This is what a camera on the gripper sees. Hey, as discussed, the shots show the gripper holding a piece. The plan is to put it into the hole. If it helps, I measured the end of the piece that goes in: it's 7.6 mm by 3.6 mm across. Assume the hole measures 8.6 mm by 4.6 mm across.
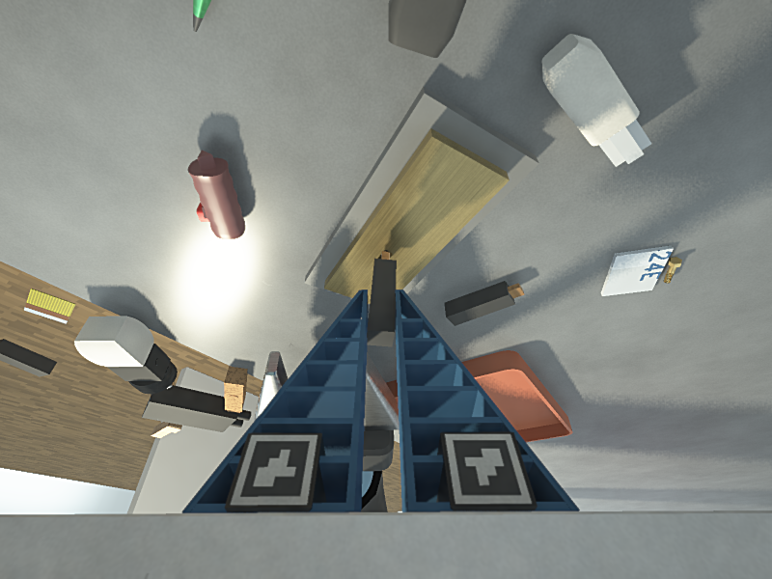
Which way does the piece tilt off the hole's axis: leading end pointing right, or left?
right
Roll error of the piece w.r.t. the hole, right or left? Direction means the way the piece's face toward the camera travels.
left
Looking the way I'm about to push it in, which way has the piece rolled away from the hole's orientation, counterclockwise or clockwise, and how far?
Counterclockwise, 25°.
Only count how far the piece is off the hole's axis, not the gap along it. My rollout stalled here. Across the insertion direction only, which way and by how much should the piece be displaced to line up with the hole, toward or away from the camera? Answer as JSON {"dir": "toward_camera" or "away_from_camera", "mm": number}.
{"dir": "away_from_camera", "mm": 1.7}
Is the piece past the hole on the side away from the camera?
No
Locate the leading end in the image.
(385,257)
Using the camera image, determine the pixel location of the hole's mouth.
(384,257)
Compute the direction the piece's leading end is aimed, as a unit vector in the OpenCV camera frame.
[0.05, -0.78, 0.63]
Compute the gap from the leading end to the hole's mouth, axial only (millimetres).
1.5 mm
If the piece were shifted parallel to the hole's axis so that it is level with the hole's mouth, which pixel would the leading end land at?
(385,254)
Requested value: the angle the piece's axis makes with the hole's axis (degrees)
2°
